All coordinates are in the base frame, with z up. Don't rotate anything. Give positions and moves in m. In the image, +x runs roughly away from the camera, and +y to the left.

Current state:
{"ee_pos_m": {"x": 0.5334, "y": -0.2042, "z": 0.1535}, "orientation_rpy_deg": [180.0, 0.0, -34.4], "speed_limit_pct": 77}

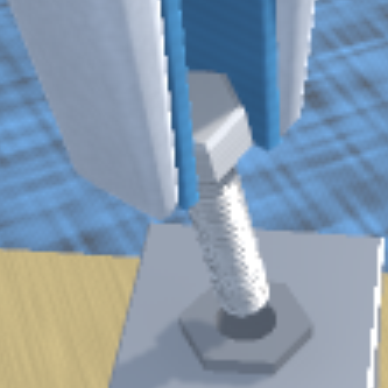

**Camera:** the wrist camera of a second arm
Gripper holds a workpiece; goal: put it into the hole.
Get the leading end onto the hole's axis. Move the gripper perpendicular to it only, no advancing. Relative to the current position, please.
{"x": -0.0007, "y": -0.0001, "z": 0.0000}

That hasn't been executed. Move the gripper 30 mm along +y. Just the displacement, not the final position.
{"x": 0.0000, "y": 0.0300, "z": 0.0000}
